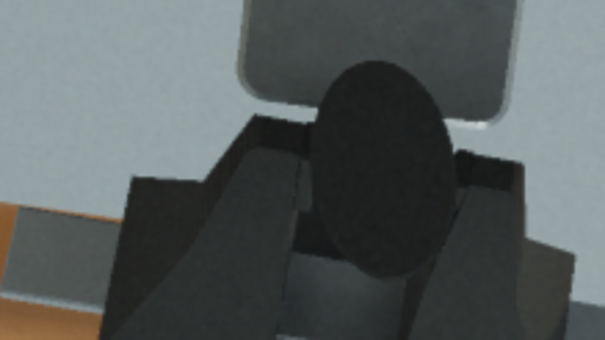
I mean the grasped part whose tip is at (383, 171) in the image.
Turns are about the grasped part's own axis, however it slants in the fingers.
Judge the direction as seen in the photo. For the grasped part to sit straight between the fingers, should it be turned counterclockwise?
No
